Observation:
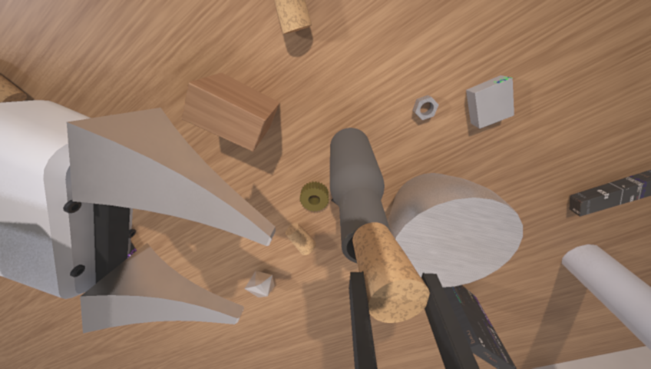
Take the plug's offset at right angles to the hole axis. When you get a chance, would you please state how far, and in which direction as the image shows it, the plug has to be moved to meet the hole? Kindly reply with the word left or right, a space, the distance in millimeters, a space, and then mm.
left 2.5 mm
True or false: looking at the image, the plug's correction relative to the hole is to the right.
False
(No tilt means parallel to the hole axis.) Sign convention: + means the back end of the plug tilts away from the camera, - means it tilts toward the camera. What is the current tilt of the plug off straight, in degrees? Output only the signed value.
-4
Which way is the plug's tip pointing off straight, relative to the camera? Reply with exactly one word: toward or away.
away
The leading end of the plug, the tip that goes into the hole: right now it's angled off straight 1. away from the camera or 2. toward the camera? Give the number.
1
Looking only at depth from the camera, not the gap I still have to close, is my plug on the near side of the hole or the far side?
It's on the near side.
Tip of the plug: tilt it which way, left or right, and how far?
8° to the right
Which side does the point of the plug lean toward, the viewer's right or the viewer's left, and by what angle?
The viewer's left, 8°
